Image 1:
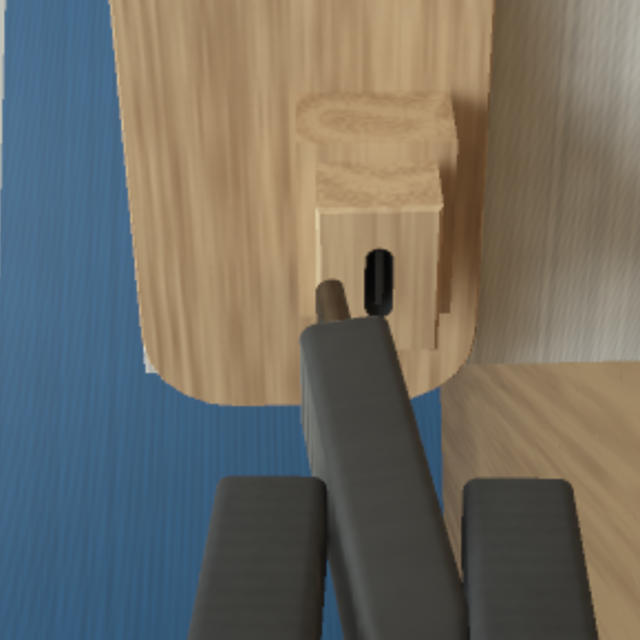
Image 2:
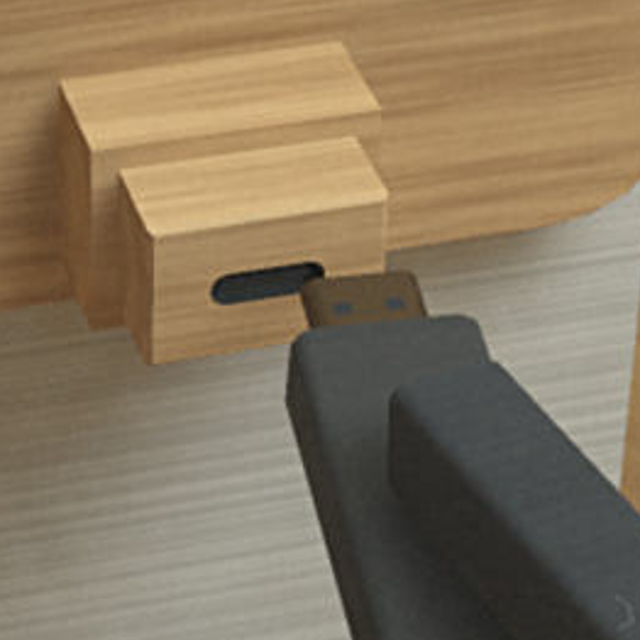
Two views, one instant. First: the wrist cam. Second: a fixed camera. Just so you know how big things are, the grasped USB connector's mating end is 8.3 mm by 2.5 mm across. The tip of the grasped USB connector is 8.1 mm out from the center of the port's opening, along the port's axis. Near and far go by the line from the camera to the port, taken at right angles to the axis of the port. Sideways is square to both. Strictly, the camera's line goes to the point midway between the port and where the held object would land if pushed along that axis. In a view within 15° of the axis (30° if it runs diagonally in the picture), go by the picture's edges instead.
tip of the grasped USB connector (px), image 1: (329, 310)
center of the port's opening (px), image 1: (379, 283)
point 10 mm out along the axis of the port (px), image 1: (383, 356)
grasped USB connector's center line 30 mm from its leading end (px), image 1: (400, 612)
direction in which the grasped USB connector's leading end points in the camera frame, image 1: [-0.21, -0.54, 0.81]
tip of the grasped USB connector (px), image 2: (357, 284)
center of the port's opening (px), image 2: (268, 283)
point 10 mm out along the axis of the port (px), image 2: (310, 365)
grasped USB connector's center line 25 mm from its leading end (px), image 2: (443, 561)
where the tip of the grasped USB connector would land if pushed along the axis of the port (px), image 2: (321, 220)
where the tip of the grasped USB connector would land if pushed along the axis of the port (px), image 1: (328, 253)
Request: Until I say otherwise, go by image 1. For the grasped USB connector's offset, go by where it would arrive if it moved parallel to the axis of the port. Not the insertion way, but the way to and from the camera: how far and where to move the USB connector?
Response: 3.9 mm farther from the camera
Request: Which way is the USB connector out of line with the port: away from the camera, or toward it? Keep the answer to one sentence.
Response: It is out of line toward the camera.
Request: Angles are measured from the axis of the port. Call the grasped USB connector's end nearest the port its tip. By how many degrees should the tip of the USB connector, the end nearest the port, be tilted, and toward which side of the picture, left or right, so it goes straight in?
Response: 9.2° to the right
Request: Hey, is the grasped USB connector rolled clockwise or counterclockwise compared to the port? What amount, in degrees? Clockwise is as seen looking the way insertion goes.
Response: counterclockwise, 0.4 degrees
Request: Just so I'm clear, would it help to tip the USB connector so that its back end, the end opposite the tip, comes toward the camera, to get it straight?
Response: Yes
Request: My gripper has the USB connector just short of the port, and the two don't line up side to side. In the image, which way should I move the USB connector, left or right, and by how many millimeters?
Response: Right, 4.7 mm
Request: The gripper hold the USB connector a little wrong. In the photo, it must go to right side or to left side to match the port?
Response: Right side
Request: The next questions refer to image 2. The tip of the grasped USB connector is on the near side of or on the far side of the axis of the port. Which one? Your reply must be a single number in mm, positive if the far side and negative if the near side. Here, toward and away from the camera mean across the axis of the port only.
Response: -2.8
